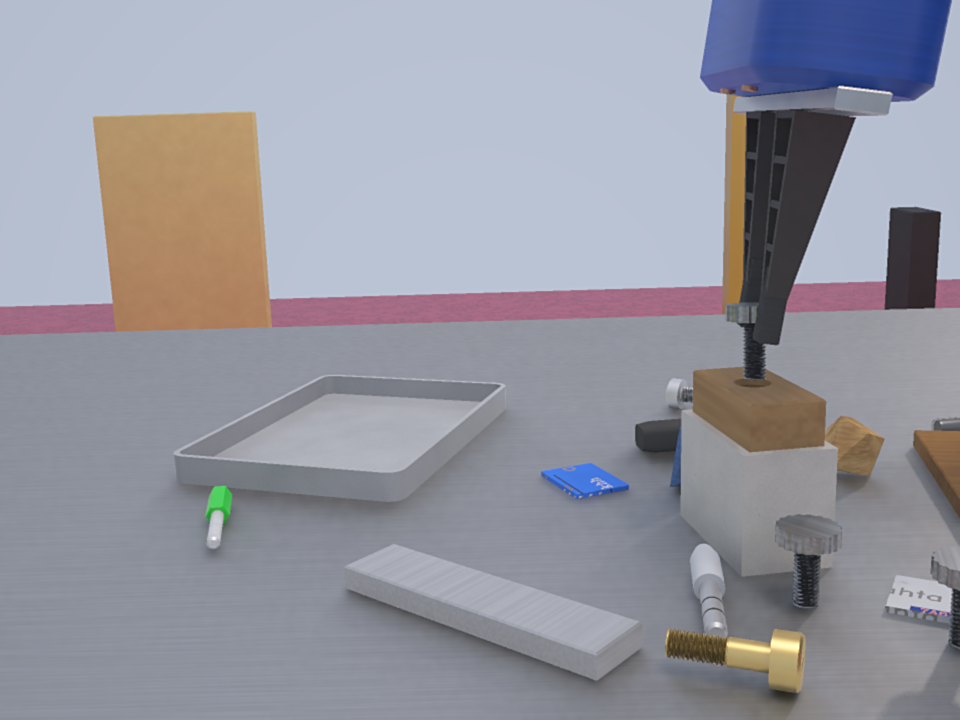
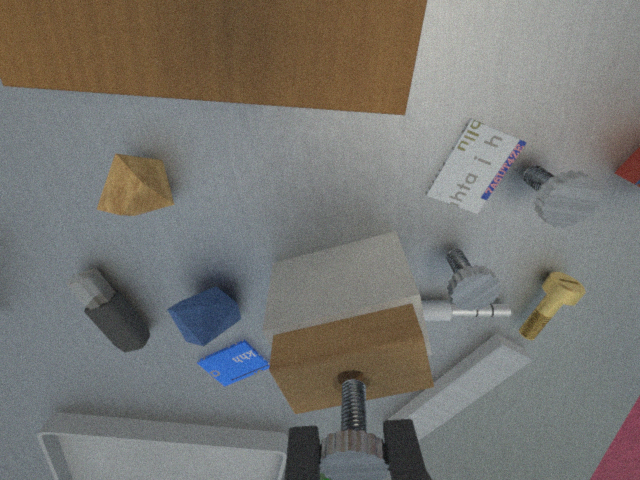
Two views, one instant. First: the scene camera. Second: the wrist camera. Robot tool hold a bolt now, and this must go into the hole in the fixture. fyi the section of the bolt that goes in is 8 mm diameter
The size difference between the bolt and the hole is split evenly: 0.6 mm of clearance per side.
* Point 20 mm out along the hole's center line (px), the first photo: x=754, y=325

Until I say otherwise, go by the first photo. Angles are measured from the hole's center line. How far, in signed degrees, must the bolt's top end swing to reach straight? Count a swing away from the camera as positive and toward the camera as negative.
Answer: -5°
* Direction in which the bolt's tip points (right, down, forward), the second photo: [0.08, -0.55, 0.83]
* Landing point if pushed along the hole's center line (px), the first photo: x=754, y=383
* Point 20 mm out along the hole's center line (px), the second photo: x=357, y=443
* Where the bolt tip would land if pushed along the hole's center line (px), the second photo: x=353, y=381
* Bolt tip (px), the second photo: x=353, y=385
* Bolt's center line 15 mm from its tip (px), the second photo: x=353, y=431
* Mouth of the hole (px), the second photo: x=351, y=382
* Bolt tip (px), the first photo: x=754, y=378
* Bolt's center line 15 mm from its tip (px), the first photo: x=754, y=334
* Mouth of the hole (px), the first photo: x=752, y=382
